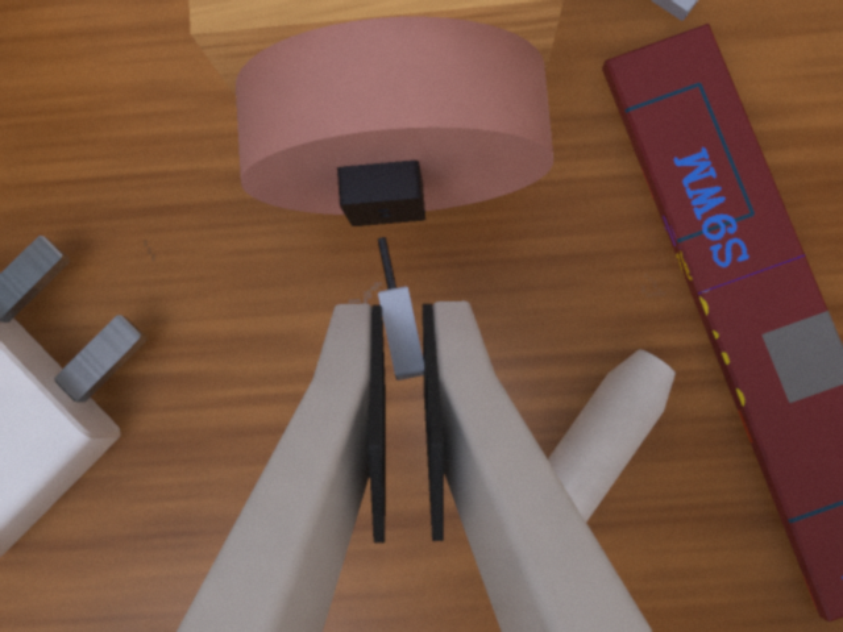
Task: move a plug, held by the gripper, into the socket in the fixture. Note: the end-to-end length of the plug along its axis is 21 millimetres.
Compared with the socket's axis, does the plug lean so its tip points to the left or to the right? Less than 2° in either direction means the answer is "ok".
Left

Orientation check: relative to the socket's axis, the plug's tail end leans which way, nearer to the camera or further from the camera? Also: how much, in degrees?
3° nearer

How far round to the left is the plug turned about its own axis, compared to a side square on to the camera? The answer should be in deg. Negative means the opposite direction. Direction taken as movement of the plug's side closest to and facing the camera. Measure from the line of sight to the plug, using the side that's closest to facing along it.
-1

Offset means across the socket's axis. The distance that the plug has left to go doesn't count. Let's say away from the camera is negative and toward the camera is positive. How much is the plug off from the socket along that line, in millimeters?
+1.5 mm

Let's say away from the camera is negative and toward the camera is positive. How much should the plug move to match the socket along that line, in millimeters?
-1.5 mm

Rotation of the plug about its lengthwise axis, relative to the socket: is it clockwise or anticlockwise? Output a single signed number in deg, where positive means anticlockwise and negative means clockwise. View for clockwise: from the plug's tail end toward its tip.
-4
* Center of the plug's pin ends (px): (382, 241)
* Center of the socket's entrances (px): (384, 213)
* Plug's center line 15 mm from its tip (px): (401, 335)
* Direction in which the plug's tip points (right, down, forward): [-0.21, -0.97, 0.15]
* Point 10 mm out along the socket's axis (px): (389, 276)
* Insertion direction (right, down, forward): [-0.08, -0.99, 0.11]
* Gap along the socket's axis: 4.7 mm
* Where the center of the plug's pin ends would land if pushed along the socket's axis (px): (379, 211)
